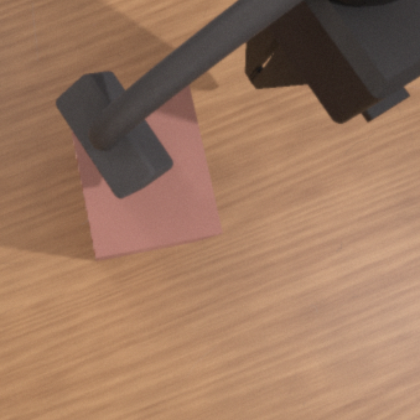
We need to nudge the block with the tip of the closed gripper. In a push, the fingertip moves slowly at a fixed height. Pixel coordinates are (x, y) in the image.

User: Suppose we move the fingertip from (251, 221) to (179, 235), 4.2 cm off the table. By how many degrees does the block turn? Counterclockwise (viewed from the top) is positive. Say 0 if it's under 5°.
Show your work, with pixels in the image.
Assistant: In the image, it goes mostly left.
The center of mass is at (138, 180).
The push's line passes below the center of mass.
Pushing left, below the center of mass, turns it clockwise.
Answer: -20
